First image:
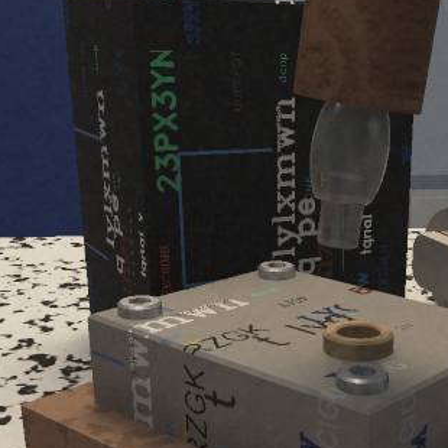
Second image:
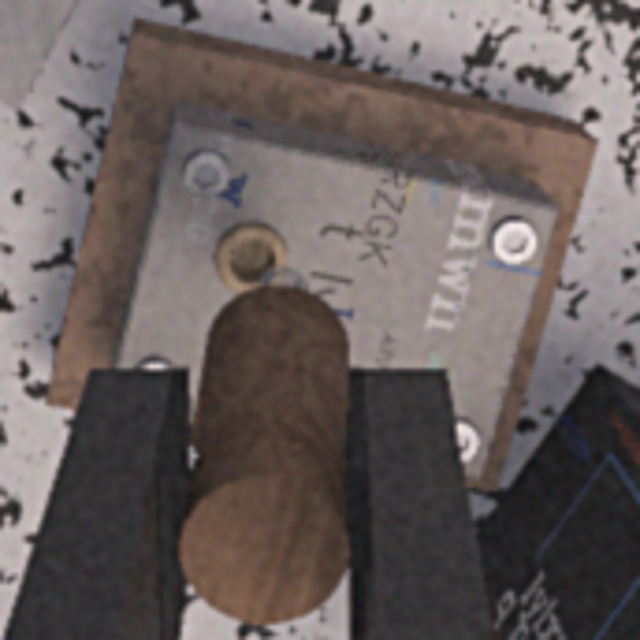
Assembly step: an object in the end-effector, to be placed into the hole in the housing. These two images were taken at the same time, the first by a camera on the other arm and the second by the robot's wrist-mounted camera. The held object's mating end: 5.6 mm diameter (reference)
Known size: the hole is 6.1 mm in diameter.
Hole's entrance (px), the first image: (358,330)
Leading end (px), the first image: (337,243)
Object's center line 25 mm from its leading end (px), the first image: (365,48)
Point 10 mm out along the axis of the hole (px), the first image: (360,260)
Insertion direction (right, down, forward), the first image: [-0.04, 0.94, 0.35]
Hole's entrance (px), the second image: (252,262)
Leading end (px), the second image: (282,284)
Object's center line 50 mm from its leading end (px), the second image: (267,504)
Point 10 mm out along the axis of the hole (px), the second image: (256,288)
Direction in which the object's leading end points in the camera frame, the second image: [0.00, -0.27, 0.96]
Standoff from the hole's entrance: 0.0121 m
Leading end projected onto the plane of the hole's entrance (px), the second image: (275,254)
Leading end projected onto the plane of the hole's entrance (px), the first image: (335,329)
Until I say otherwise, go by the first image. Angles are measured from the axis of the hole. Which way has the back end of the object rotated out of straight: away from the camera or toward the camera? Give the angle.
Away from the camera, 2°
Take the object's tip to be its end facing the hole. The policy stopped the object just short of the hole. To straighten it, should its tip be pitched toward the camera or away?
Its tip should be pitched away from the camera.
